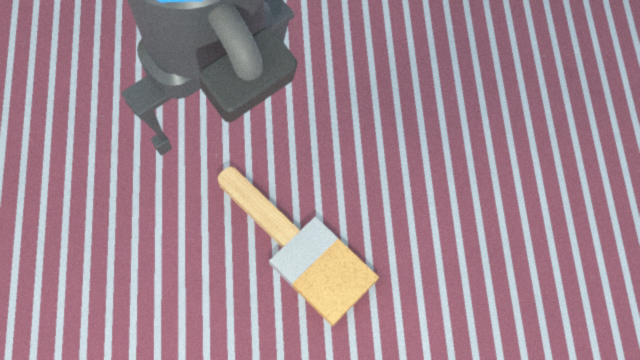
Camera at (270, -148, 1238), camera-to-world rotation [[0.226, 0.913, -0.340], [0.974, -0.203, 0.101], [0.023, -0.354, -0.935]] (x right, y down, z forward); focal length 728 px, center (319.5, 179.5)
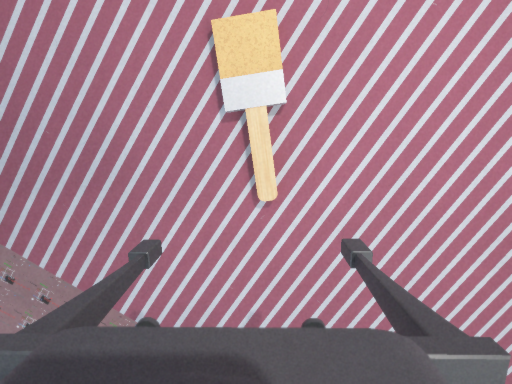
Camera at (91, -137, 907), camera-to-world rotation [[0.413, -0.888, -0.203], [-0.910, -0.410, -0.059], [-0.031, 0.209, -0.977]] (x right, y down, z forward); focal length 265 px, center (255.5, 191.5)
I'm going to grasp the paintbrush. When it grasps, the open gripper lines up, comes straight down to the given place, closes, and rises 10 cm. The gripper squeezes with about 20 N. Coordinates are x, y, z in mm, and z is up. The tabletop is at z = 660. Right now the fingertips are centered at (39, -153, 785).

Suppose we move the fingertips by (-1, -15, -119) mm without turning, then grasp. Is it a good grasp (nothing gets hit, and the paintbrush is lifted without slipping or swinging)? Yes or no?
No

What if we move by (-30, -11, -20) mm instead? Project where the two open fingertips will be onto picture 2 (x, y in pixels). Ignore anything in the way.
(175, 283) and (323, 283)

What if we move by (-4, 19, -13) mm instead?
(136, 229) and (298, 228)
